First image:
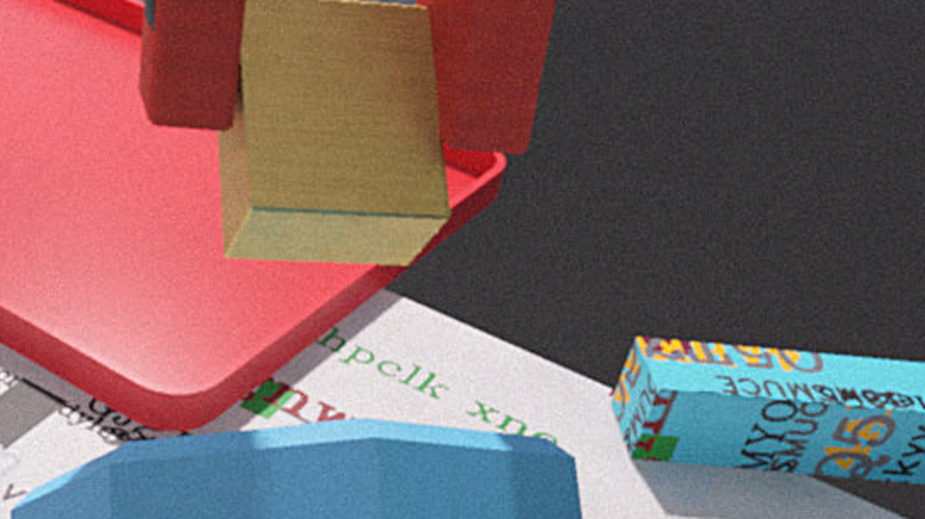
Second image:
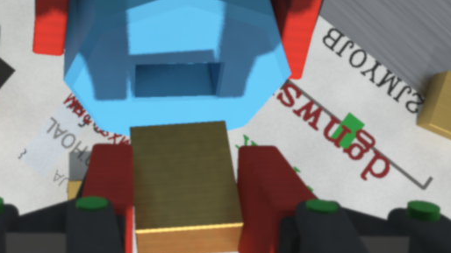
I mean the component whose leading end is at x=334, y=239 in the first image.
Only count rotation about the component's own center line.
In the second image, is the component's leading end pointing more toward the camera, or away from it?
away
